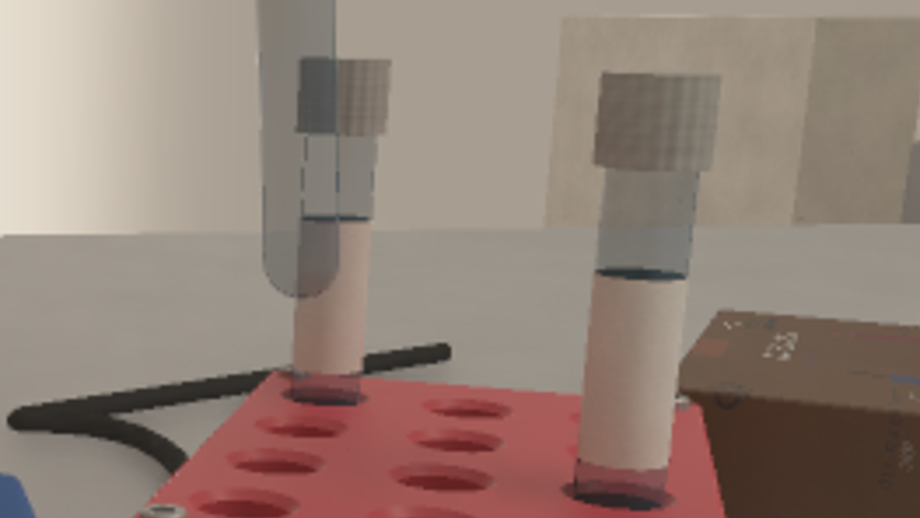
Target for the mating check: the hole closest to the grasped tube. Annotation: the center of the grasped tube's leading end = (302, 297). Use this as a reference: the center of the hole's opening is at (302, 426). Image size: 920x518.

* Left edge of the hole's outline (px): (263, 424)
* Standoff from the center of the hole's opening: 22 mm
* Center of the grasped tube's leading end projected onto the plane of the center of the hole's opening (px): (295, 424)

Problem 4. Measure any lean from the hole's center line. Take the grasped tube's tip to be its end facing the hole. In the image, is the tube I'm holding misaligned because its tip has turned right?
Yes

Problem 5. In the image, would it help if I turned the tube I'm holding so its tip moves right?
No

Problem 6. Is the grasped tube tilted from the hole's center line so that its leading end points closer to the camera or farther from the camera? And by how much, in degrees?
1.9 degrees farther

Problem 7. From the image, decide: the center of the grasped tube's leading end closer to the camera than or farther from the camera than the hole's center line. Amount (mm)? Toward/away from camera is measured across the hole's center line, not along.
Unclear from this view: probably between 6 mm closer and 6 mm farther. A closer look or another angle would help.

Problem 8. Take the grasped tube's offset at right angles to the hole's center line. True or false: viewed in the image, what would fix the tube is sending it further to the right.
True

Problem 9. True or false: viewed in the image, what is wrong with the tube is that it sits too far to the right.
False
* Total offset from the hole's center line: 2 mm
